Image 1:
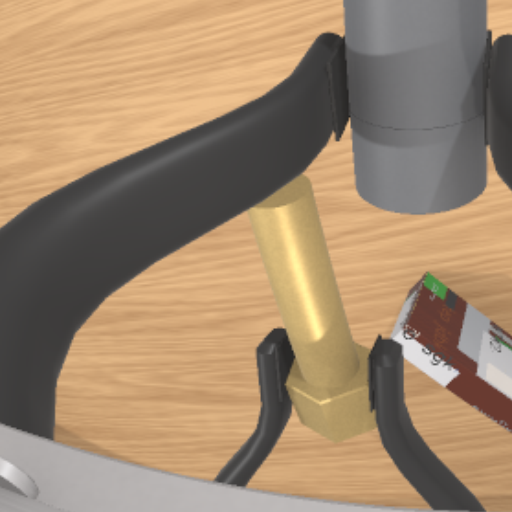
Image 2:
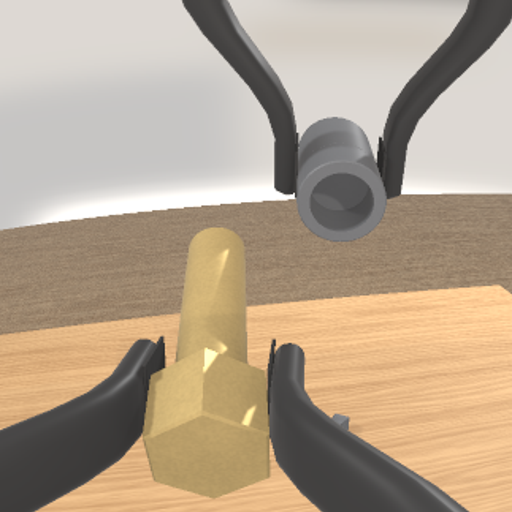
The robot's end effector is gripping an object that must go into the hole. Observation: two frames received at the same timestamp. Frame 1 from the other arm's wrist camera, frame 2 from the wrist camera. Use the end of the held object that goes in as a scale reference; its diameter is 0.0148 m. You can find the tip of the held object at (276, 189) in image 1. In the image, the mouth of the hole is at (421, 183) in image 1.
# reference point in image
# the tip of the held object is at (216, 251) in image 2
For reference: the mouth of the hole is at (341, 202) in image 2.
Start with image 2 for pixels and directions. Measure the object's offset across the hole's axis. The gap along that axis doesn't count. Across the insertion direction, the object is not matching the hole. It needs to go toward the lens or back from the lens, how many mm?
Toward the lens, 13 mm.

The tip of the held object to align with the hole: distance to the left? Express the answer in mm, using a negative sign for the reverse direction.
-32

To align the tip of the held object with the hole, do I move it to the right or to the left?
Right

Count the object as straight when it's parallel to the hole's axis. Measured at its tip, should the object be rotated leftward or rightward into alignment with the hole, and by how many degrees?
Rightward, 6°

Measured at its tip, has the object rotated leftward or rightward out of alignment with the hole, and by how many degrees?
Leftward, 6°

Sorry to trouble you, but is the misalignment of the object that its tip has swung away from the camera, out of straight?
No
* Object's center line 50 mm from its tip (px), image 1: (328, 360)
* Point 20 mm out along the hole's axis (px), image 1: (425, 273)
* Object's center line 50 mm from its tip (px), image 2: (210, 385)
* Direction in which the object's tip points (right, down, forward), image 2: [-0.08, -0.68, 0.73]
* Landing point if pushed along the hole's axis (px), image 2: (220, 237)
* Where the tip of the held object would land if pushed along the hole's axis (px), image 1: (272, 151)
